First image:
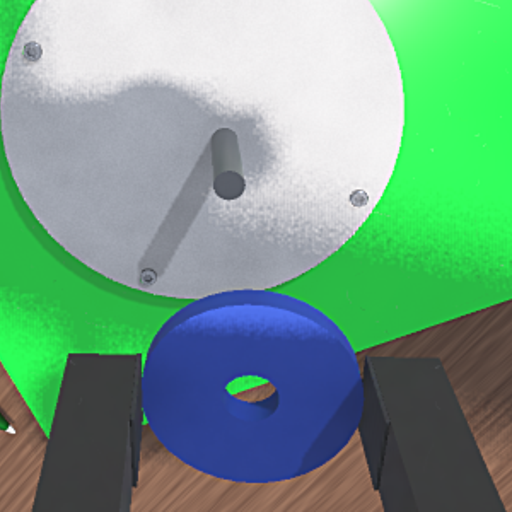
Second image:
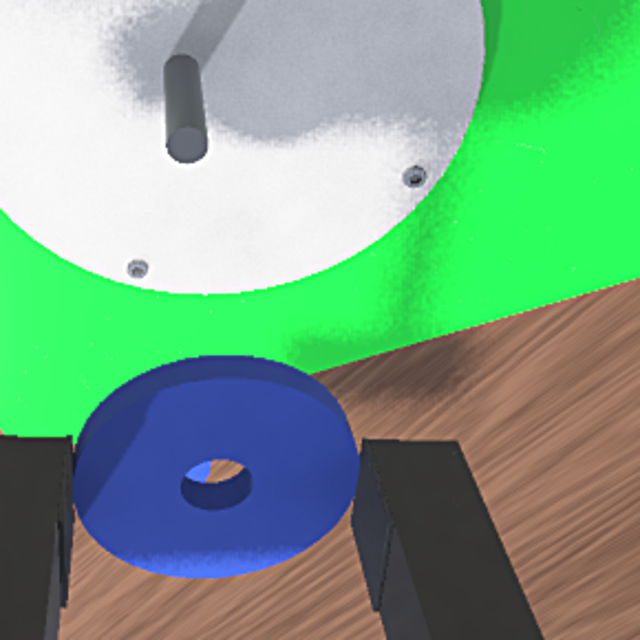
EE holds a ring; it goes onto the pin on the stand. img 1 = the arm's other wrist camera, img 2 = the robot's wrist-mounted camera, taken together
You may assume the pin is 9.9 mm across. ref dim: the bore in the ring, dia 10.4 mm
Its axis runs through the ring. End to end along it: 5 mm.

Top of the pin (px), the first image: (229, 185)
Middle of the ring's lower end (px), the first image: (250, 379)
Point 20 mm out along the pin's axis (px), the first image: (232, 215)
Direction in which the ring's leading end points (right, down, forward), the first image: [0.07, -0.33, 0.94]
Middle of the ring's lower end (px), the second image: (212, 457)
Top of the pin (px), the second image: (187, 145)
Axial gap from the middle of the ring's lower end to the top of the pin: 0.0866 m
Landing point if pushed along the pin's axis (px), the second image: (187, 145)
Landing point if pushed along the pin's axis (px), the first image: (229, 185)
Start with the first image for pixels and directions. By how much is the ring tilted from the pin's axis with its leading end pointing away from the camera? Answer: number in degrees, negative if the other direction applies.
-1
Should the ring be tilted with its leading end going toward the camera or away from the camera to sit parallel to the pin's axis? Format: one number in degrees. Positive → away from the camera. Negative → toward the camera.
+1
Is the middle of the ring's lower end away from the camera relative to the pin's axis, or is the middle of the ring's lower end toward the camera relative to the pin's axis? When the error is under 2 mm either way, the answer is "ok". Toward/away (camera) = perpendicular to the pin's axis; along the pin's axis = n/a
ok
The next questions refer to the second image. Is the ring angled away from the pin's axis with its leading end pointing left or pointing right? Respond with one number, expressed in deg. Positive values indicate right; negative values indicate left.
-4
